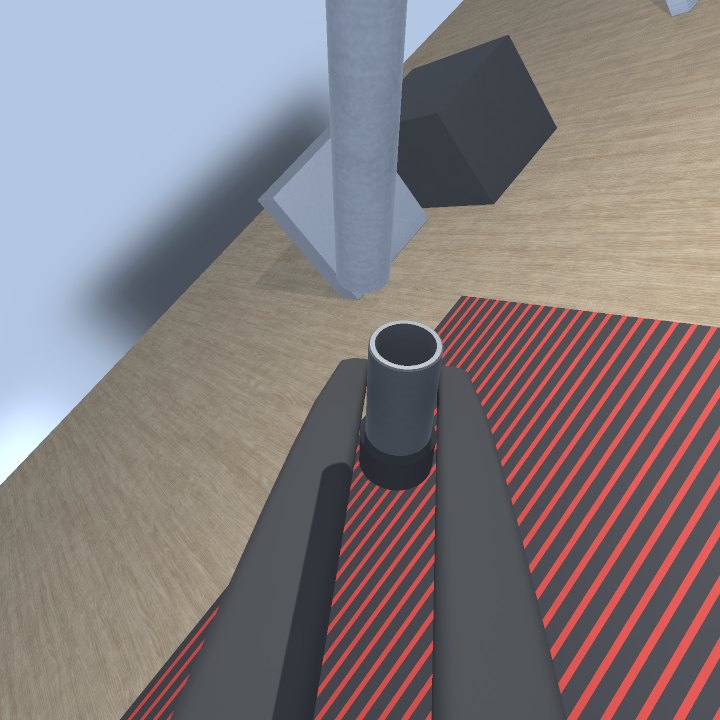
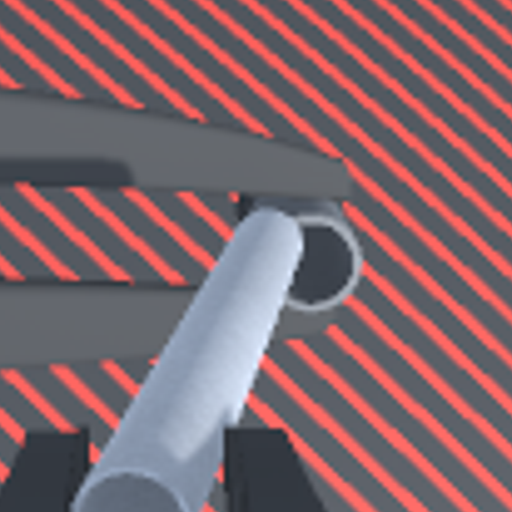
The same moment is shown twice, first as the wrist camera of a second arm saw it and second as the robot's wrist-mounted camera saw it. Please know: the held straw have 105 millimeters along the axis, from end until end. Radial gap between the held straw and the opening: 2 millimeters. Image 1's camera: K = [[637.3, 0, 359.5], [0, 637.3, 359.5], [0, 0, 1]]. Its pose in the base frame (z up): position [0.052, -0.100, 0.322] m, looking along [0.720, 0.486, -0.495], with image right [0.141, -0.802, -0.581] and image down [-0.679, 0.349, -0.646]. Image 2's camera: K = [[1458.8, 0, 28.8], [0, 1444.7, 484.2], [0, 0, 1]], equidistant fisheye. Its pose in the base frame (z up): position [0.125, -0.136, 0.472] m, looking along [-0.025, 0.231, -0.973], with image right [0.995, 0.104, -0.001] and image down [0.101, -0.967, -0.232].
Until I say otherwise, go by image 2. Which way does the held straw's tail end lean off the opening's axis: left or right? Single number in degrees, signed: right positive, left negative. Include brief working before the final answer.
Leading end at (268,242)
50 mm back along its center line: (222,337)
If it were straight, that would be at (301,342)
The difference has a component of 78.5 px left
At about 8.43 px/mm, that's 78.5 / 8.43 = 9.3 mm
Its tail end leans asin(9.3 / 50) = 11° that way, so its leading end points right
So: -11
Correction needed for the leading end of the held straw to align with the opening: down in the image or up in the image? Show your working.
Leading end at (268,242), opening at (311,263)
Gap along the axis ≈ 27.1 mm
Pushed straight in, it lands at (255,205)
Its miss has a component of 56.3 px up in the image
Scale that way ≈ 5.68 px/mm
Offset = 56.3 / 5.68 = 9.9 mm
So: down
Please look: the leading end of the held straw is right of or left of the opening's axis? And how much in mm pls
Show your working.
Leading end at (268,242), opening at (311,263)
Gap along the axis ≈ 27.1 mm
Pushed straight in, it lands at (255,205)
Its miss has a component of 59.2 px left
Scale that way ≈ 5.87 px/mm
Offset = 59.2 / 5.87 = 10.1 mm
So: 10.1 mm left
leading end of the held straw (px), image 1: (363,273)
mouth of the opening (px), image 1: (405,344)
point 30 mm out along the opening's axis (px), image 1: (415,233)
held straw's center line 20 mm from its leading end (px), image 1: (364,190)
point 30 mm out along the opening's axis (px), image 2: (332,313)
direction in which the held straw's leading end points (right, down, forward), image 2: [0.26, -0.38, 0.89]
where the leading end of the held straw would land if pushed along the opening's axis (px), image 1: (360,372)
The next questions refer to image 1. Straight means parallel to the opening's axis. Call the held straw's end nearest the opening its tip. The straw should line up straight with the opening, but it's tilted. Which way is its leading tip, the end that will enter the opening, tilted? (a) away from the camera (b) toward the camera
a
